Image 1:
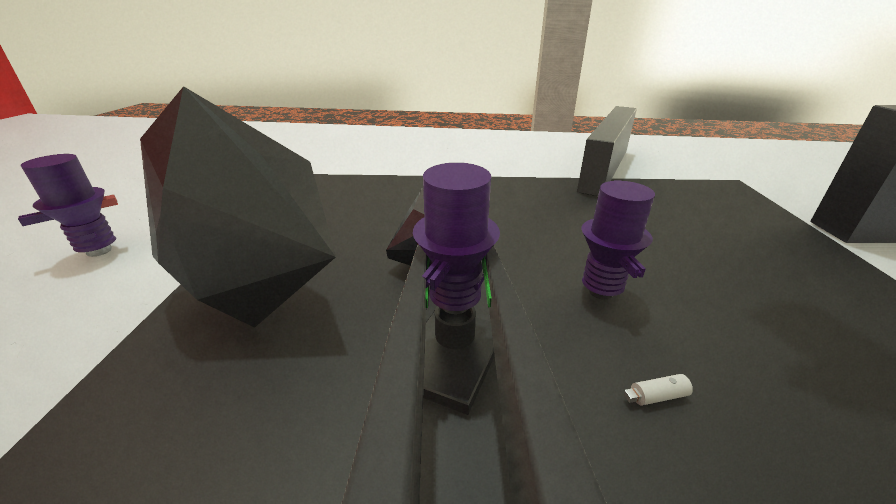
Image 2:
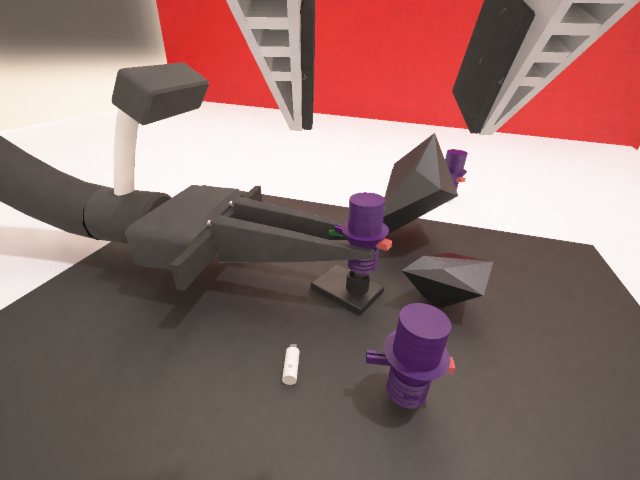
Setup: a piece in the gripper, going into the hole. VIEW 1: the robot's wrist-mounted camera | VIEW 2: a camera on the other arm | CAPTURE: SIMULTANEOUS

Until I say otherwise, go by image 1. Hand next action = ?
Tilt the piece's top 2° further from the camera, pivoting on its tip. Shift the piece 2.0 mm nearer to the camera. Then guide it straight in.
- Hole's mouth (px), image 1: [455, 311]
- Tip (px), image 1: [455, 304]
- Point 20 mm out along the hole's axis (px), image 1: [455, 272]
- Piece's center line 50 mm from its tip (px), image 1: [456, 195]
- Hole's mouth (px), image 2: [358, 274]
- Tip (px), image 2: [361, 271]
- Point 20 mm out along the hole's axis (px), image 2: [361, 251]
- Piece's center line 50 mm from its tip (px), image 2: [366, 209]
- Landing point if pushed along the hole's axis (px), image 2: [361, 274]
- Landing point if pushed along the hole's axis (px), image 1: [455, 308]
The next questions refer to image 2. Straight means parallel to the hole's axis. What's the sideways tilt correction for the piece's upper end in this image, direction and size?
Right, 2°
